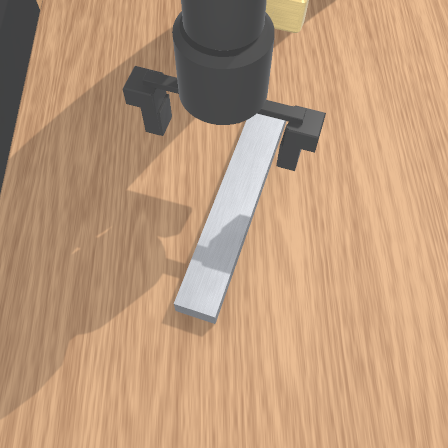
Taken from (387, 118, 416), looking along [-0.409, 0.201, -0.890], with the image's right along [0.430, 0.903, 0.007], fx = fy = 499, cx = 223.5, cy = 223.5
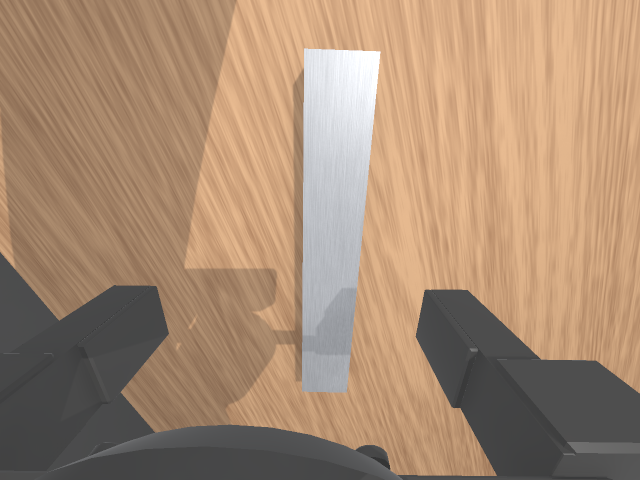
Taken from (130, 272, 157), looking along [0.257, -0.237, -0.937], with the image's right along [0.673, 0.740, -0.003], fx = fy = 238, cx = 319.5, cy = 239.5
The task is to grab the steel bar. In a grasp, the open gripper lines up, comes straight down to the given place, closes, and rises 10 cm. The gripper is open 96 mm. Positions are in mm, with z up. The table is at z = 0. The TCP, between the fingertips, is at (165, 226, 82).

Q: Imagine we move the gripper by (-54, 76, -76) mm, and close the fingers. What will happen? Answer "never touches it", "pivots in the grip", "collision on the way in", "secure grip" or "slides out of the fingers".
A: pivots in the grip

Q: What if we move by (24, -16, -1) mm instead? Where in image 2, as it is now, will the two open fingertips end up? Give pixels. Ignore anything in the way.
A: (191, 364) and (418, 367)
